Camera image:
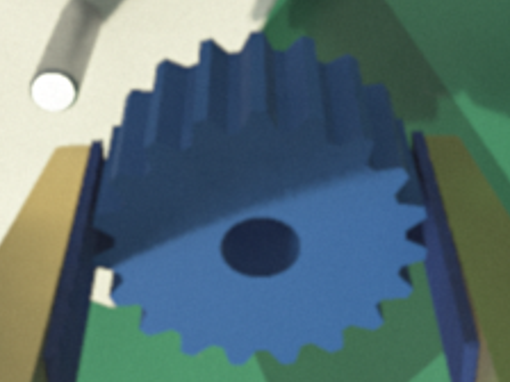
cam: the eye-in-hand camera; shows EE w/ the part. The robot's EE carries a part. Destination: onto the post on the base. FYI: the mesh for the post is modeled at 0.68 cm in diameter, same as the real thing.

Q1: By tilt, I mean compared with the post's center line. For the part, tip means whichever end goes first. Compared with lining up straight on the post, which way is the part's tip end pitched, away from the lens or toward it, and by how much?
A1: Toward the lens, 6°

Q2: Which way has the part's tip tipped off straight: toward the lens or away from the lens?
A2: Toward the lens, by 6°.

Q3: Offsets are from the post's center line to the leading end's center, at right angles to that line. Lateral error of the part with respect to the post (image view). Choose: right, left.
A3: Right

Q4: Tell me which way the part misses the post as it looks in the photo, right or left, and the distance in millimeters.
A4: Right, 27.4 millimeters

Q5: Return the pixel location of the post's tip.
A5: (53, 92)

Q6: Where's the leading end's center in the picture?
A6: (258, 156)

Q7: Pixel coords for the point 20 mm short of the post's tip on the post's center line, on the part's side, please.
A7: (18, 184)

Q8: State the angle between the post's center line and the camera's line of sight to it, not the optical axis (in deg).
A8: 33°

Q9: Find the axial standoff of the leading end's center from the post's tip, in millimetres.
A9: 12.7 mm

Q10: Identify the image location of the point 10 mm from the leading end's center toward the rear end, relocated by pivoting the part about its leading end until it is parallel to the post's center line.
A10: (259, 209)

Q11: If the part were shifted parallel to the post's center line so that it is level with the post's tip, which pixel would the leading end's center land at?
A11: (257, 101)

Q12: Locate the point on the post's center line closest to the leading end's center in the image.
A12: (32, 147)
